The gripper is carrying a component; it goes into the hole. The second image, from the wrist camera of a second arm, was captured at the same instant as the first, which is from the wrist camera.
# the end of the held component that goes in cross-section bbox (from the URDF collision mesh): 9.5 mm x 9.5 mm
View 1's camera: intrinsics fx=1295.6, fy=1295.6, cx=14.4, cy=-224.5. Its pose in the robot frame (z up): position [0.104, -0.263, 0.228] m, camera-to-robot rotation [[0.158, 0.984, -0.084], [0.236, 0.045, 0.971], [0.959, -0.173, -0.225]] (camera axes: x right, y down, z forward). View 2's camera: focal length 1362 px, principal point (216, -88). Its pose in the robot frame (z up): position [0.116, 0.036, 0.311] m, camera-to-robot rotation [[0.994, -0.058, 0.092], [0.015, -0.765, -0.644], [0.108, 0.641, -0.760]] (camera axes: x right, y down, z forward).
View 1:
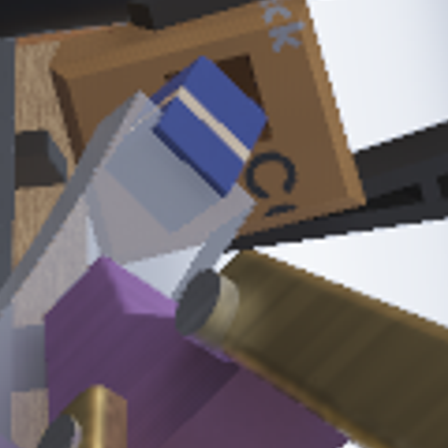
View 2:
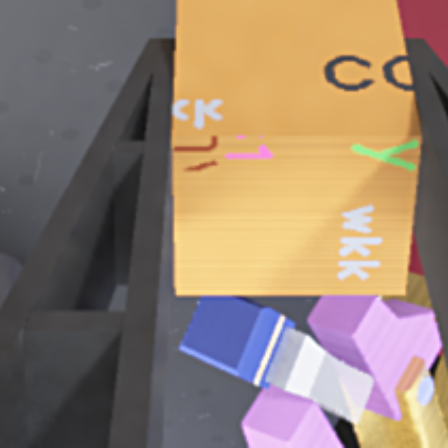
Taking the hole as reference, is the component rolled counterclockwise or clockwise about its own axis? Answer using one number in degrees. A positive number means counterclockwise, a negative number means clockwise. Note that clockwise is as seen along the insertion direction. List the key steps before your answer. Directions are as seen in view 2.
Across its tip, its midline runs from (208, 357) to (234, 296)
Matched to the hole, that would run from (224, 359) to (218, 294)
So it's rolled about 30° counterclockwise
=> 30
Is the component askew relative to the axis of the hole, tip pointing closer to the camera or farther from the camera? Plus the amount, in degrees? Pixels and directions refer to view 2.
closer, 31 degrees
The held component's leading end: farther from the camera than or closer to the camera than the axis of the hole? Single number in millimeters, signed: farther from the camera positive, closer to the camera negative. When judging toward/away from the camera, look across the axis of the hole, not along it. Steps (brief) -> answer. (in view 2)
Tip at (221, 326), hole at (258, 216)
Gap along the axis ≈ 20.6 mm
Pushed straight in, it lands at (221, 212)
Its miss has a component of 3.2 px farther from the camera
Scale that way ≈ 5.85 px/mm
Offset = 3.2 / 5.85 = 0.5 mm
=> 0.5
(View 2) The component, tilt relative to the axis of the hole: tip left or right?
left
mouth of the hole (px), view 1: (217, 106)
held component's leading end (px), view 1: (210, 102)
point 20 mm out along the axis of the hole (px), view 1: (227, 141)
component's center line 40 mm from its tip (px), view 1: (46, 384)
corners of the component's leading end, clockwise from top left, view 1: (159, 93), (205, 56), (263, 111), (215, 147)
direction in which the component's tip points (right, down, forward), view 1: [0.46, -0.39, 0.80]
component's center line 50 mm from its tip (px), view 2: (320, 379)
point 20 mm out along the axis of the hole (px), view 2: (256, 327)
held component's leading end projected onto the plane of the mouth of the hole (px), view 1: (202, 72)
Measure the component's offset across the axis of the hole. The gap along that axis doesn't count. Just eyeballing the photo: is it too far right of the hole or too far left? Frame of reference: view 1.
It's too far left.
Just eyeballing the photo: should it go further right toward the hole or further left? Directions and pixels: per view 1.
It should go further right.
